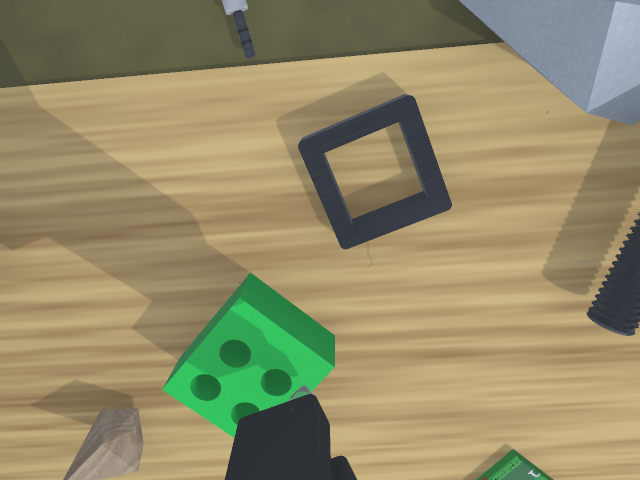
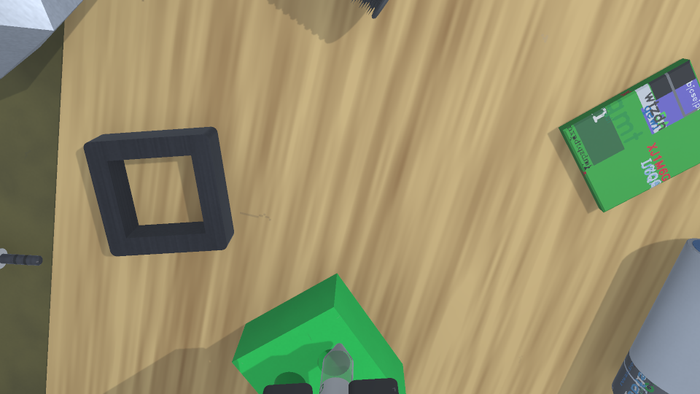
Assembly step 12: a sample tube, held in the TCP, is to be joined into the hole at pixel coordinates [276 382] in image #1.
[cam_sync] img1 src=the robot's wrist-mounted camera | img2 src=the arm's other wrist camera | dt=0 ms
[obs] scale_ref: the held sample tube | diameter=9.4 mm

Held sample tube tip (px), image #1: (304, 388)
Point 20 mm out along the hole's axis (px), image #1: (268, 420)
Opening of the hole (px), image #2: (333, 362)
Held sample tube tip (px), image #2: (339, 346)
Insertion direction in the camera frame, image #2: [0.02, -0.34, 0.94]
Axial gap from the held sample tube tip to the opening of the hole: 4.5 mm
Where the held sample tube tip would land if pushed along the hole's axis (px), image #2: (340, 337)
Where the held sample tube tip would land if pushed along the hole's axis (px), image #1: (304, 380)
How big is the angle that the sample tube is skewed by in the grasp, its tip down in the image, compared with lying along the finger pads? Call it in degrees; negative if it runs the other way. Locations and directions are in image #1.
1.2
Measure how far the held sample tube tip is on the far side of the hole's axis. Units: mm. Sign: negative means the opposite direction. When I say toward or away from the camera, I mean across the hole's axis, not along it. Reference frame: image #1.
-2.6
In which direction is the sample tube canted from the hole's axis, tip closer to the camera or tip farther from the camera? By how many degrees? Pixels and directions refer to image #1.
Farther, 0.3°
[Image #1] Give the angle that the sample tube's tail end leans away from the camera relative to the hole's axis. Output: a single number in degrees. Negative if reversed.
-0.3
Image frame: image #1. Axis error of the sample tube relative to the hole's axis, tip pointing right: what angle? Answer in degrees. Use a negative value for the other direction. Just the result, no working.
-0.1
